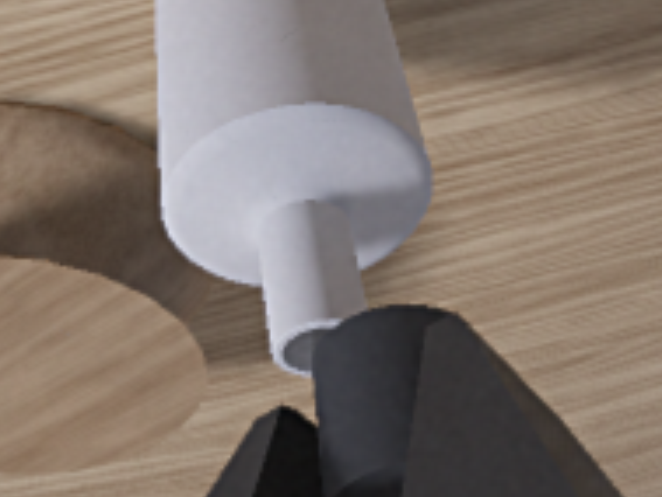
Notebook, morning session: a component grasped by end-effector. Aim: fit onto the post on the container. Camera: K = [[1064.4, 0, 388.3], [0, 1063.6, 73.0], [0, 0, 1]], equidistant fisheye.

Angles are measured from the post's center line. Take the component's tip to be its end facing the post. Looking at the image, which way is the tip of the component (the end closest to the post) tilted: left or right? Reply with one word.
right

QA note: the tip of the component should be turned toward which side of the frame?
Left

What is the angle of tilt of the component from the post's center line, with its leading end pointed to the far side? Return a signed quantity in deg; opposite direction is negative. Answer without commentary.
+5.4

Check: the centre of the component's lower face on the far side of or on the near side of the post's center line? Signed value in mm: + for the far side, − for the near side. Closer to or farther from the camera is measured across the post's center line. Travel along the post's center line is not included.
-12.3

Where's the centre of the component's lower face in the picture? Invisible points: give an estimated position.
[395, 356]

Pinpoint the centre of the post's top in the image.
[323, 350]

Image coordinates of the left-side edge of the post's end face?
[273, 359]

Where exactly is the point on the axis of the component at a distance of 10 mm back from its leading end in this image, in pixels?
[407, 432]

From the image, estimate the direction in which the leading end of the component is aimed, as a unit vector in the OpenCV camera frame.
[-0.12, -0.60, 0.79]

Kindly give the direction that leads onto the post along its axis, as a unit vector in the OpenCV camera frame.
[-0.18, -0.66, 0.73]

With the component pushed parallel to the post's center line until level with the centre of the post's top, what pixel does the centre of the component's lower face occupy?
[379, 280]

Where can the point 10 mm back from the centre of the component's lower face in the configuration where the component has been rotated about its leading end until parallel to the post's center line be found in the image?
[413, 436]
